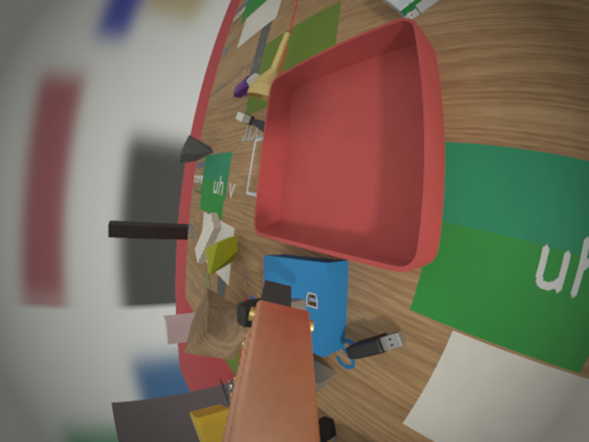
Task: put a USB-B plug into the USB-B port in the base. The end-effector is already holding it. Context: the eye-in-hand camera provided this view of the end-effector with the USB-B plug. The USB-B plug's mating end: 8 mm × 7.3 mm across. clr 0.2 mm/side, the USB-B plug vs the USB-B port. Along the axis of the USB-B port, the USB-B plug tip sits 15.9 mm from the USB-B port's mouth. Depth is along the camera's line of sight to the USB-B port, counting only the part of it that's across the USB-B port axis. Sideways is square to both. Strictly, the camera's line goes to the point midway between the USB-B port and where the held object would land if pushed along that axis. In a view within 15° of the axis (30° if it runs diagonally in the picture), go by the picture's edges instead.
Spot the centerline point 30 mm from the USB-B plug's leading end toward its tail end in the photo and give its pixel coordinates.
(255, 312)
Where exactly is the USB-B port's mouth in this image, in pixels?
(311, 300)
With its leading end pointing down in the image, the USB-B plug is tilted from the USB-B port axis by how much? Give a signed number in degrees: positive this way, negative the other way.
1
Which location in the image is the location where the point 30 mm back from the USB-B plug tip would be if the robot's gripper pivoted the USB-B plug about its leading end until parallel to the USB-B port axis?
(254, 314)
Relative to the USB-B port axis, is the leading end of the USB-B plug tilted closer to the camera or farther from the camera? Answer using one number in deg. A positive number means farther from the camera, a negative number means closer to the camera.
2
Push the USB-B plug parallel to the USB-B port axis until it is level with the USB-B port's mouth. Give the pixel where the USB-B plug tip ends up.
(321, 299)
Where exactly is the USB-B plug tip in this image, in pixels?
(301, 304)
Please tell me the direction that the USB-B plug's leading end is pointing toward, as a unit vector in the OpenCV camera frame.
[0.75, 0.08, 0.66]
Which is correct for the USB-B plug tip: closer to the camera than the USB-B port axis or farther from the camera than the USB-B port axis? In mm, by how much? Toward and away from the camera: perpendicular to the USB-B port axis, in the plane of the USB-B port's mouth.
closer, 8 mm
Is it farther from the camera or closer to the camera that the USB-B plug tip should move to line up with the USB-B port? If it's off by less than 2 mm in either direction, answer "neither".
farther
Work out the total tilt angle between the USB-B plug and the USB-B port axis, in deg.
2°
